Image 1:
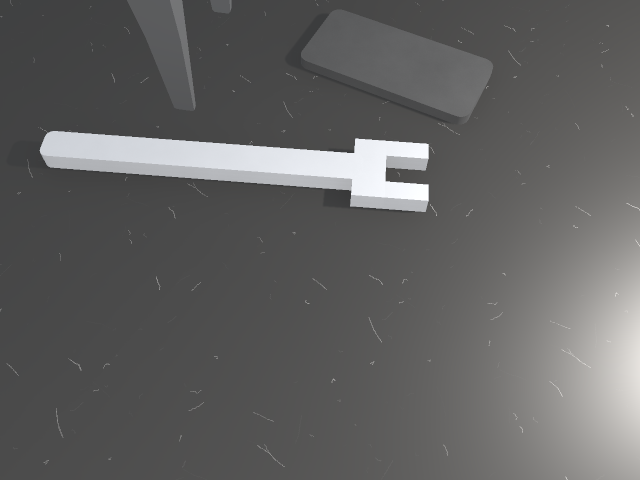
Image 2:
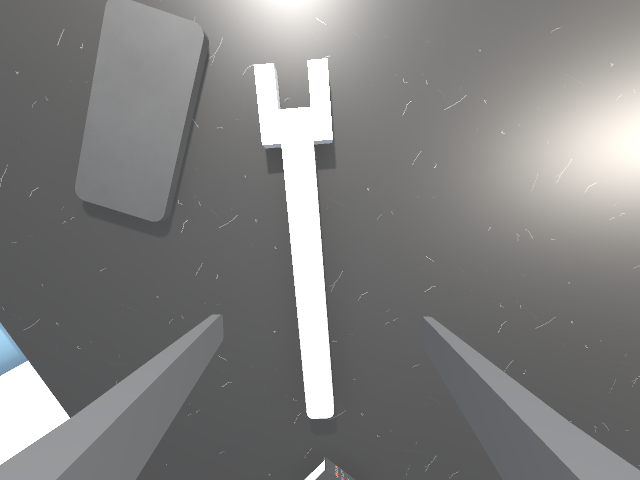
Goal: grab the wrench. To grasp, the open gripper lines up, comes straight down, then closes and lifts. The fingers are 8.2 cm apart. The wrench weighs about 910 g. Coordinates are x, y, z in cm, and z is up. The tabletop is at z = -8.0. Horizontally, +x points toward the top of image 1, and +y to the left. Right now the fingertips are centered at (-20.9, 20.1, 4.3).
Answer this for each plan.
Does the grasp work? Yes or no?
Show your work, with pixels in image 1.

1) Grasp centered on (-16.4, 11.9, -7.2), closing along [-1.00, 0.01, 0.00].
Open fingertips: (334, 170) and (333, 91)
Their height above the table: 0.8 cm
Way in: a finger hits the wrench at (340, 165).
Answer: No
